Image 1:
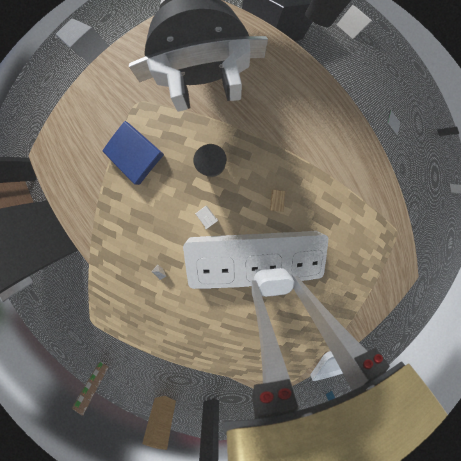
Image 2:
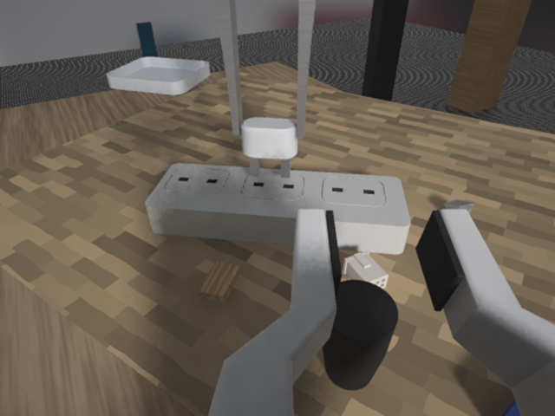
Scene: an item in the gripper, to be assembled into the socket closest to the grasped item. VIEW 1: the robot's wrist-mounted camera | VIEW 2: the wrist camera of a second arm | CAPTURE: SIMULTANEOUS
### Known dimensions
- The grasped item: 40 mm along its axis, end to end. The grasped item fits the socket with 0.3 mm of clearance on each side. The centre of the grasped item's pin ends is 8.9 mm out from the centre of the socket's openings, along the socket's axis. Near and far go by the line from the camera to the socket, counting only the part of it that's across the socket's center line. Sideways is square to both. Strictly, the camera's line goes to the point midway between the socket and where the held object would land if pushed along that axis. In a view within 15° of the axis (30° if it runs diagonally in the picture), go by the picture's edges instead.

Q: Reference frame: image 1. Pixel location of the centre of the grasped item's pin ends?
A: (267, 270)
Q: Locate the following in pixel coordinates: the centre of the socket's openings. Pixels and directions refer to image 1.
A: (264, 268)
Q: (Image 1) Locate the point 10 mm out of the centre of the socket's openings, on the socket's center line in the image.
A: (265, 271)
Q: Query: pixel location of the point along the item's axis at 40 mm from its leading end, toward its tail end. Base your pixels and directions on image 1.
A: (276, 287)
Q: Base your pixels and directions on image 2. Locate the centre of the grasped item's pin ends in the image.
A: (270, 176)
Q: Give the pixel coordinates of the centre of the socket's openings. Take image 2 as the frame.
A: (273, 185)
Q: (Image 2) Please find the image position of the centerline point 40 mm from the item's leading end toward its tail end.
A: (269, 123)
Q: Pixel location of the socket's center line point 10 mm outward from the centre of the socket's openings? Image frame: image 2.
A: (273, 173)
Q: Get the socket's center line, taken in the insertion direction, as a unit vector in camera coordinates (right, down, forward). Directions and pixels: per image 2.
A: [0.01, 0.81, 0.58]
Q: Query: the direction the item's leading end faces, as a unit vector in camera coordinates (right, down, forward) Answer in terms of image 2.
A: [0.01, 0.81, 0.58]
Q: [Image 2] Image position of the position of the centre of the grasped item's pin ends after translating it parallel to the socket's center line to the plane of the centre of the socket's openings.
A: (270, 186)
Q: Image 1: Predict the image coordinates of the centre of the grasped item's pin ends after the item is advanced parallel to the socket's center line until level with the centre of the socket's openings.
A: (265, 266)
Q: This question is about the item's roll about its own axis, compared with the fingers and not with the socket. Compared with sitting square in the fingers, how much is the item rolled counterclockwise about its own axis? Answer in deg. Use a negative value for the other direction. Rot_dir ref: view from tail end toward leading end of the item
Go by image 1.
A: 0
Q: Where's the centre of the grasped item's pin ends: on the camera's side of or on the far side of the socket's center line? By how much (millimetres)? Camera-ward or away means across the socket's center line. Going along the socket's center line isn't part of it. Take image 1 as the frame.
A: camera's side, 0.7 mm
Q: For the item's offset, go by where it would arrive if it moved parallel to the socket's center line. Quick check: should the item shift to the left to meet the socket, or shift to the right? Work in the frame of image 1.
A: It should shift to the left.
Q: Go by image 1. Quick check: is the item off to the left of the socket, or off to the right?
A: It's off to the right.
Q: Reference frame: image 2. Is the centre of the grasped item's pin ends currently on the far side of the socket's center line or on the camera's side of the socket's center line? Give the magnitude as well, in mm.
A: camera's side, 1.4 mm
